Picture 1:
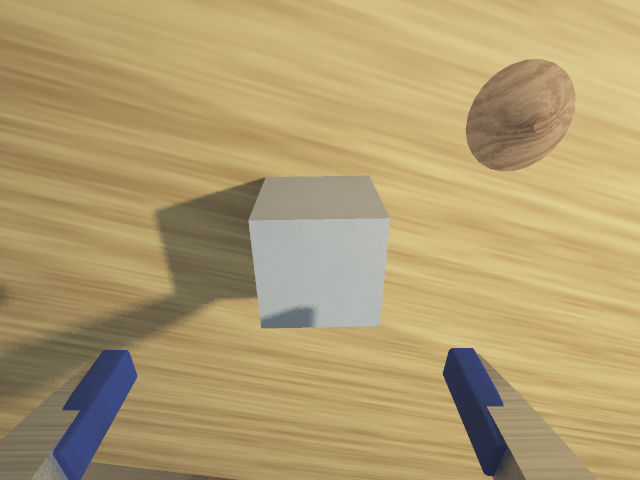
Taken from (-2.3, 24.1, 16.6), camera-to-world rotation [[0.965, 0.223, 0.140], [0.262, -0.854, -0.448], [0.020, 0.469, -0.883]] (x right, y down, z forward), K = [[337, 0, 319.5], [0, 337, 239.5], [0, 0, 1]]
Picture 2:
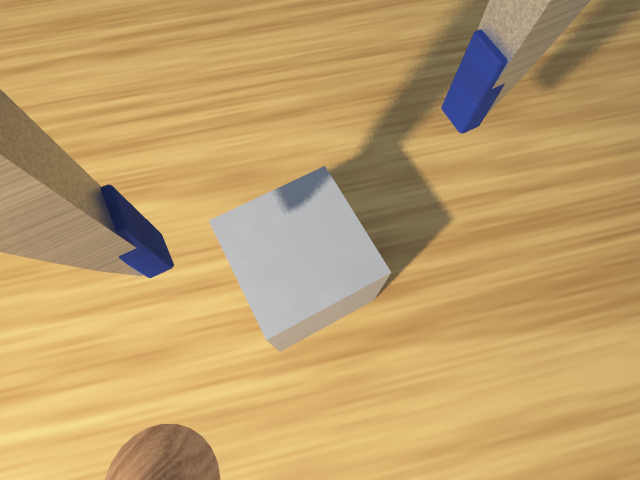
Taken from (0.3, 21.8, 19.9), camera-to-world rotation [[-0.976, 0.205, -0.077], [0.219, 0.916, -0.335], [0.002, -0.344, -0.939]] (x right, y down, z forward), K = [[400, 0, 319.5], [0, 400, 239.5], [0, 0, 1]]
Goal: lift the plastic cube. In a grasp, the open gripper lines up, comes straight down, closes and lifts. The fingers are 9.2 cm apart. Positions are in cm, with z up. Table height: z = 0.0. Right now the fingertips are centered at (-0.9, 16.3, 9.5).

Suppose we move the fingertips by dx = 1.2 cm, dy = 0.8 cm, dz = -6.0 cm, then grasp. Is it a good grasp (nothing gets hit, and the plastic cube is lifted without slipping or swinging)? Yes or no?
Yes

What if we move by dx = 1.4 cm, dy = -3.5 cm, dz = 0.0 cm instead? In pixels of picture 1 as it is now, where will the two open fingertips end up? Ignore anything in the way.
(174, 440) and (437, 437)

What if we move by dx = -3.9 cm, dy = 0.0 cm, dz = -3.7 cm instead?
(72, 268) and (318, 268)

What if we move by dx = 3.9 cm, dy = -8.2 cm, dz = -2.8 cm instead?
(240, 445) and (425, 443)

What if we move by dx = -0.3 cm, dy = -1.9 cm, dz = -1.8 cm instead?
(149, 359) and (399, 357)

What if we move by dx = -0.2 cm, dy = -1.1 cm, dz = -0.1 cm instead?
(128, 383) and (423, 380)

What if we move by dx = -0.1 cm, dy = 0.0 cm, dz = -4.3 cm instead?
(180, 279) and (405, 279)

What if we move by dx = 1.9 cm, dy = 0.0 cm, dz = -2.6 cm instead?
(219, 315) and (465, 314)
